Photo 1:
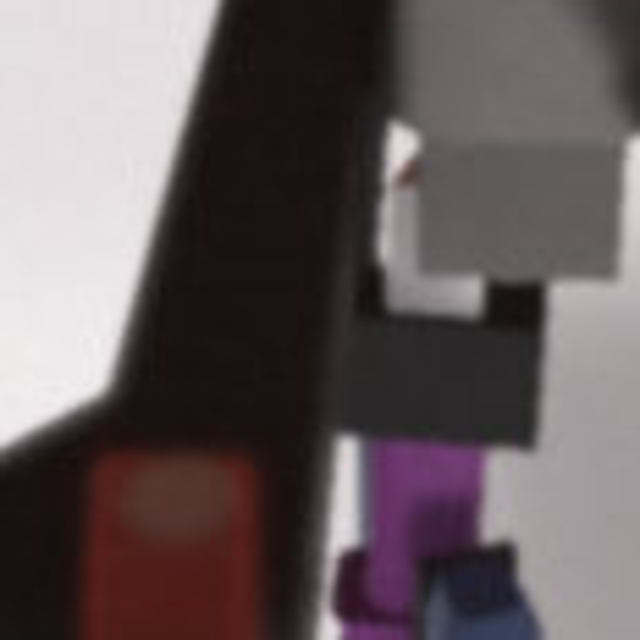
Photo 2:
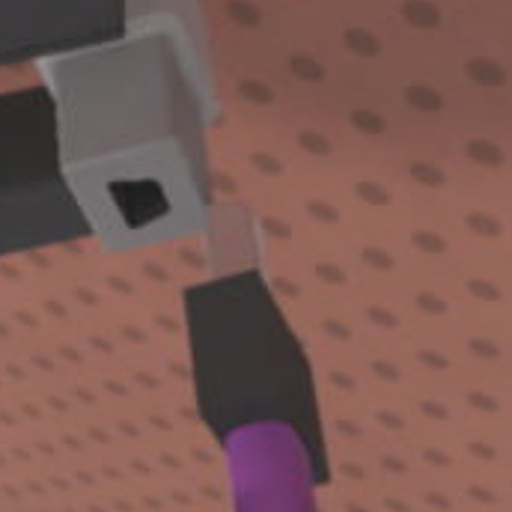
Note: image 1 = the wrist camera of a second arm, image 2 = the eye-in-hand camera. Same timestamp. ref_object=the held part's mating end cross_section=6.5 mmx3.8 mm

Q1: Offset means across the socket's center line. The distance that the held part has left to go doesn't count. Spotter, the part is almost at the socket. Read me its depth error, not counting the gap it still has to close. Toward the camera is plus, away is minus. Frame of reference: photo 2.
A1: -3.7 mm

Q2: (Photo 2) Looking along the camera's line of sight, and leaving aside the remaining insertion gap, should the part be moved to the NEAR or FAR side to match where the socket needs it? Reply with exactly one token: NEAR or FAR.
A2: NEAR

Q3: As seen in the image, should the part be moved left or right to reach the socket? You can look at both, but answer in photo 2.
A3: Left
